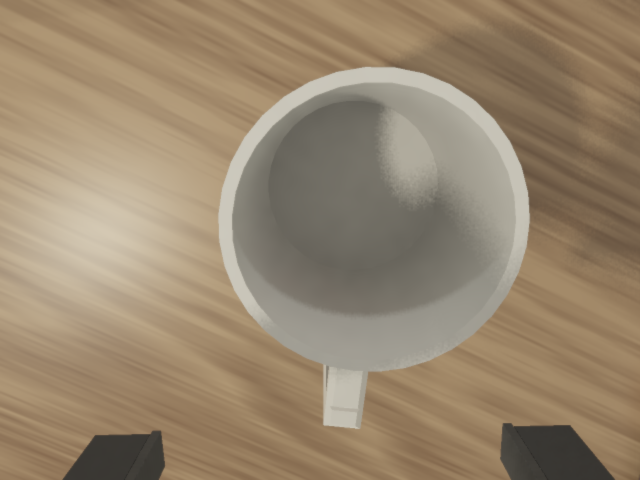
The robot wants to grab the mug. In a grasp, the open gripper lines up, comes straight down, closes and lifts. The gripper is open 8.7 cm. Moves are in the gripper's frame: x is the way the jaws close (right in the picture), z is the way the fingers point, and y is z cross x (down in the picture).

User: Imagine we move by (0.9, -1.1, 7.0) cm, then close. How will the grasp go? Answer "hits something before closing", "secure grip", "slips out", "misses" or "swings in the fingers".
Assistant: secure grip

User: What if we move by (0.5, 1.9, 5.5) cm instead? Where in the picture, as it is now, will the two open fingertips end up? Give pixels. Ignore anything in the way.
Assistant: (229, 396) and (460, 391)

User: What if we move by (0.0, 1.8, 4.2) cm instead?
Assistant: (207, 415) and (454, 410)
